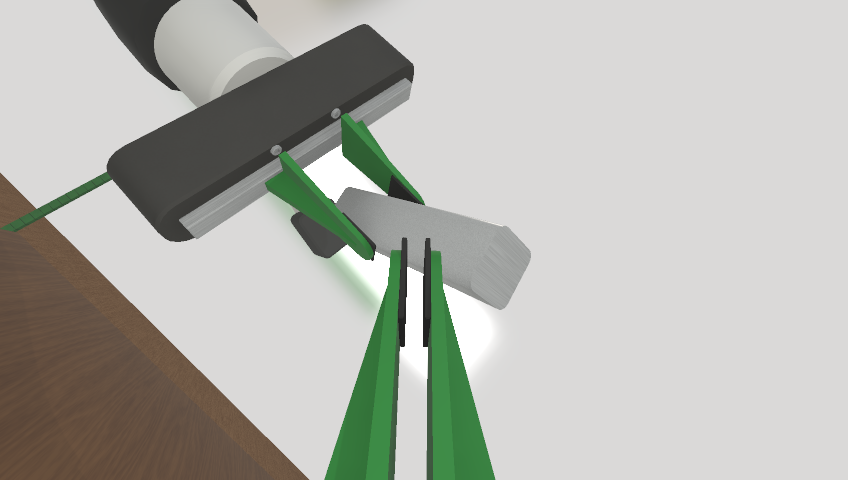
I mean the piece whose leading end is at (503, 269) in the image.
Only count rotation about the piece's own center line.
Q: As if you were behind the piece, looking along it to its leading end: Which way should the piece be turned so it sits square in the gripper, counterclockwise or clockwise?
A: counterclockwise
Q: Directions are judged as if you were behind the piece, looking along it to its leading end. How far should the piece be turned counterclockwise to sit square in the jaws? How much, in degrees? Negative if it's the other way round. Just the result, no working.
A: 22
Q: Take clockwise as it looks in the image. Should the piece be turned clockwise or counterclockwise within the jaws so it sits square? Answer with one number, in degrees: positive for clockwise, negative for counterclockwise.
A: 22
